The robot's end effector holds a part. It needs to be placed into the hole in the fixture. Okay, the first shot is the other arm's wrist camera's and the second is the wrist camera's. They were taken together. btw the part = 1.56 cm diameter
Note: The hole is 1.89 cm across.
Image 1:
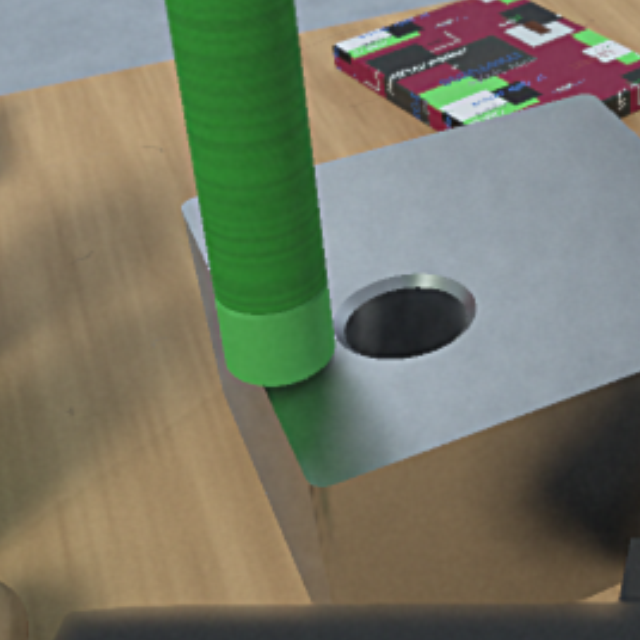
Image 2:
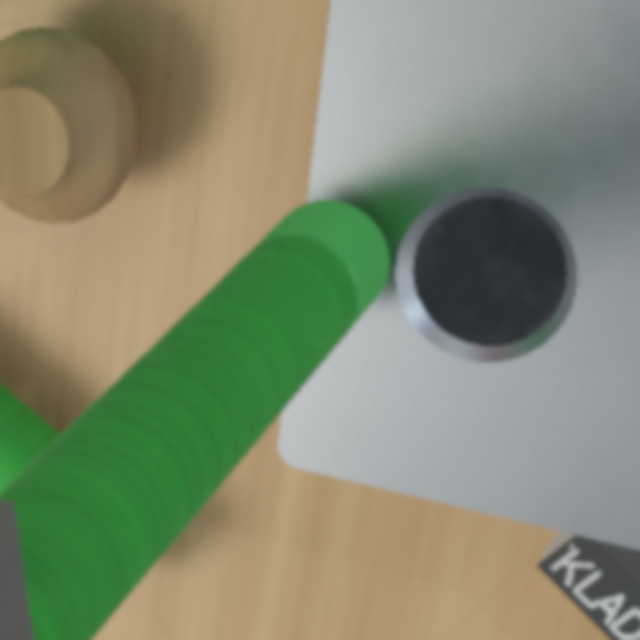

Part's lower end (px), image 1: (281, 355)
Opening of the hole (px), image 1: (405, 314)
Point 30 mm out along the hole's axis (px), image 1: (381, 149)
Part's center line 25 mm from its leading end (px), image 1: (261, 217)
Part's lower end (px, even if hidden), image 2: (330, 257)
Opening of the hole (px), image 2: (484, 276)
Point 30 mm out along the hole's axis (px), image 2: (407, 359)
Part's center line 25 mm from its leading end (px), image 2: (262, 331)
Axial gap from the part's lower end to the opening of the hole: 0.0005 m
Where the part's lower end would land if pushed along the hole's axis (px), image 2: (332, 256)
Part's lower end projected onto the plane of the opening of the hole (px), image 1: (282, 358)
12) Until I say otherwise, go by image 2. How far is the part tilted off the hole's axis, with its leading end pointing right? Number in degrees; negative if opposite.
-2
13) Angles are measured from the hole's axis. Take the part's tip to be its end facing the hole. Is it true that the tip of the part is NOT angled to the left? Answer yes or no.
no
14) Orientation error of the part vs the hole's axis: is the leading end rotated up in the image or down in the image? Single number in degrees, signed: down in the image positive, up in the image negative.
-3
